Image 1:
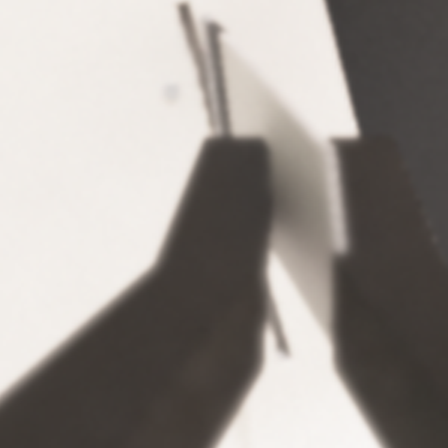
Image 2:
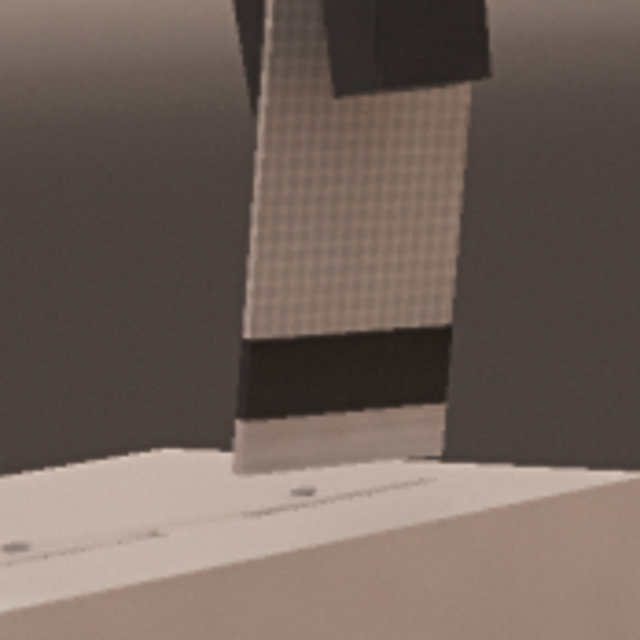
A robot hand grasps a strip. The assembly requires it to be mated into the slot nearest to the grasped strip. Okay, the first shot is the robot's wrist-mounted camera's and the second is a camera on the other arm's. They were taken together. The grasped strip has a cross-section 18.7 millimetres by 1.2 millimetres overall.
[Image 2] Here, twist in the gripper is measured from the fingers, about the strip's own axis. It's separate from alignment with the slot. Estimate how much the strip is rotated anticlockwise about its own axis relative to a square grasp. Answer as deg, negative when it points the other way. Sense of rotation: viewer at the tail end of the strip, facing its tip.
7

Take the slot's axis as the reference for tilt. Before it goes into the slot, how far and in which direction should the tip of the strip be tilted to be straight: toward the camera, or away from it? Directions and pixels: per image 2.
7° toward the camera

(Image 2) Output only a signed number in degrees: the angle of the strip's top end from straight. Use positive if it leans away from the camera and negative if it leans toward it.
-7

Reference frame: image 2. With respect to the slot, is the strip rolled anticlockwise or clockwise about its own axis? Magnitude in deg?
Clockwise, 8°

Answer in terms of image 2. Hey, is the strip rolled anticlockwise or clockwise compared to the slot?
Clockwise

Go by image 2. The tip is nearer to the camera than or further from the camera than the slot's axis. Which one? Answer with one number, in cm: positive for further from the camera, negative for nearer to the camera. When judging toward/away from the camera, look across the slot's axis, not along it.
-0.14

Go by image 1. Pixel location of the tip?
(215, 94)

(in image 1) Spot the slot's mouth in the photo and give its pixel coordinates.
(204, 81)

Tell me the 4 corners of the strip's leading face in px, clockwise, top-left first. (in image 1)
(199, 14), (209, 13), (231, 171), (221, 173)

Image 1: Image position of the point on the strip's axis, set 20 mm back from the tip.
(254, 146)

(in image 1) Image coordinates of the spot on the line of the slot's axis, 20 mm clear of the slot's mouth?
(206, 144)

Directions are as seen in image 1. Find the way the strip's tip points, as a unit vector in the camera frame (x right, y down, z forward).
[-0.25, -0.21, 0.95]

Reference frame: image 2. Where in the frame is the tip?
(339, 463)

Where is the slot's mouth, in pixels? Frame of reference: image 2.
(340, 497)

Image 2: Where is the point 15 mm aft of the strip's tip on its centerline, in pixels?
(355, 262)

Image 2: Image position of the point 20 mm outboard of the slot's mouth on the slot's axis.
(323, 226)

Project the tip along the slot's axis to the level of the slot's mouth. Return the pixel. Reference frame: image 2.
(341, 499)

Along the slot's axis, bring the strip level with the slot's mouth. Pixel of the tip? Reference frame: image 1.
(215, 86)

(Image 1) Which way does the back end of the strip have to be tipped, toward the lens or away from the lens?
Away from the lens

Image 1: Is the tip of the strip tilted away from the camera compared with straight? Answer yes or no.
yes
